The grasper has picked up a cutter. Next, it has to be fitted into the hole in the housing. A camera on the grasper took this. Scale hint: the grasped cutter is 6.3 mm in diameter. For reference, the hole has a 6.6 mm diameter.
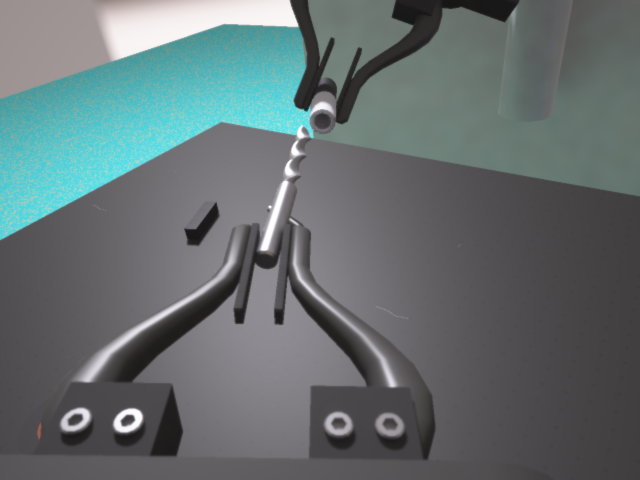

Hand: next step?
Tilt the cutter's back end 3 degrees to the right, pivoting on its leading end. Move the cutter 0.62 cm to the right and 0.53 cm toward the viewer. Then slide it straight in.
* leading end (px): [305, 132]
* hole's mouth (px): [322, 122]
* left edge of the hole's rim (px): [314, 120]
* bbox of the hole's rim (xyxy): [314, 114, 330, 129]
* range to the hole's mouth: 19.4 cm
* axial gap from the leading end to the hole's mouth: 0.06 cm
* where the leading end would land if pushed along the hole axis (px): [305, 132]
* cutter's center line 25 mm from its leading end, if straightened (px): [300, 160]
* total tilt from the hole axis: 3 degrees
